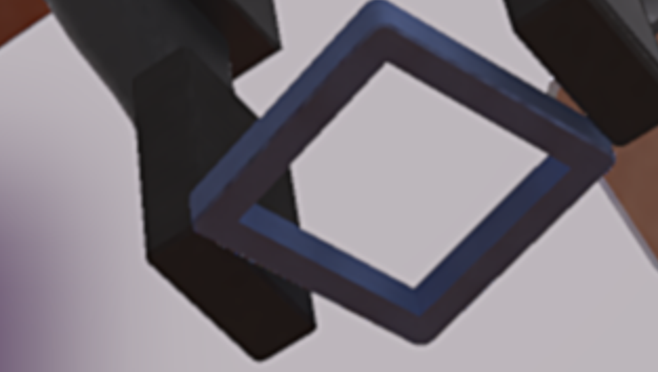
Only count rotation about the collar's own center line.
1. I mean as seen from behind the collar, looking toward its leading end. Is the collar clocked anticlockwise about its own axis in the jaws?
no
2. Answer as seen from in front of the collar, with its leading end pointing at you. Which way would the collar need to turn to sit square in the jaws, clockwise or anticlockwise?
clockwise
